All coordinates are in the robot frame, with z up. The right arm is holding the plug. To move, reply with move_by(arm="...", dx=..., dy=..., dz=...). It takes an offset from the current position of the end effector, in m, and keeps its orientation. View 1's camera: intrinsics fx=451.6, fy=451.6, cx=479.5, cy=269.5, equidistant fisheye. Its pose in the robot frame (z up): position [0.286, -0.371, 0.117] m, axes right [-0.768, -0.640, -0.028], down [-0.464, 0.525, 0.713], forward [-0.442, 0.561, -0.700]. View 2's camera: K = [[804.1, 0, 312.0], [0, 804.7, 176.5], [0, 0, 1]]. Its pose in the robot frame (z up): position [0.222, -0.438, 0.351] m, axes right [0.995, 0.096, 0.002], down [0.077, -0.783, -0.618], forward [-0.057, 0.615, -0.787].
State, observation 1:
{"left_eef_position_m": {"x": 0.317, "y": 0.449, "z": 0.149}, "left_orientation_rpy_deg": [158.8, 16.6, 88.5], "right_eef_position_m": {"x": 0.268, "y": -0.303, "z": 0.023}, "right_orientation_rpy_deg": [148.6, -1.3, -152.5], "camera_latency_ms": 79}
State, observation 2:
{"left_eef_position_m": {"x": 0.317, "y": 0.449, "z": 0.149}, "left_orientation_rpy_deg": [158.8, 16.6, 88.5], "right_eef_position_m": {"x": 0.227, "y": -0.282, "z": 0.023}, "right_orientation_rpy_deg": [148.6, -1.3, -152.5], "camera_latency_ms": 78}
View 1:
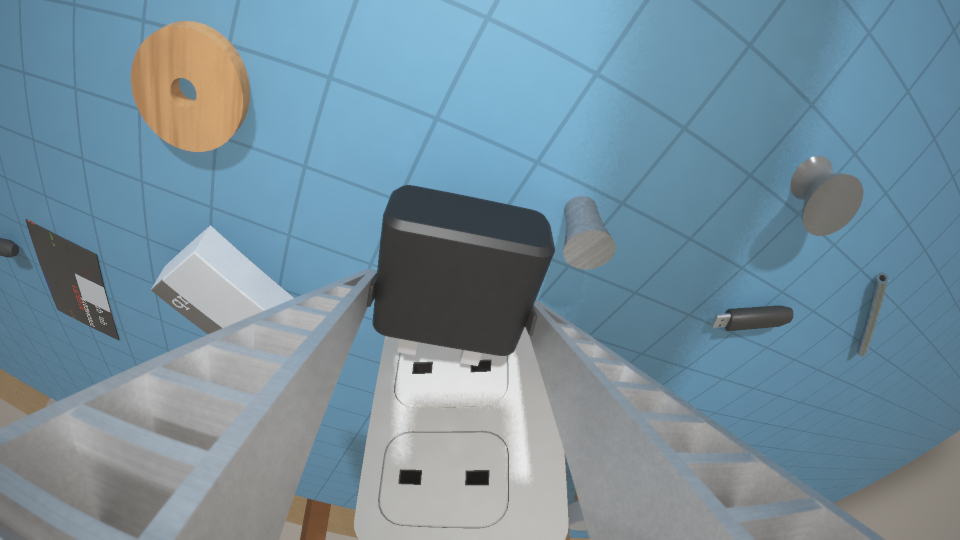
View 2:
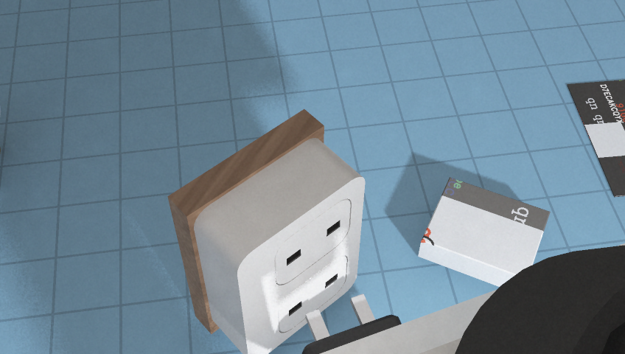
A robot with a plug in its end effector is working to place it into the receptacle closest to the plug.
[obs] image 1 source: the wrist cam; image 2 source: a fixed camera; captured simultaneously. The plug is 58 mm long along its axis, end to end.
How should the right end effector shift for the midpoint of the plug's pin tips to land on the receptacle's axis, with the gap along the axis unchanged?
move_by(arm="right", dx=-0.002, dy=-0.002, dz=-0.002)

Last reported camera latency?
78 ms
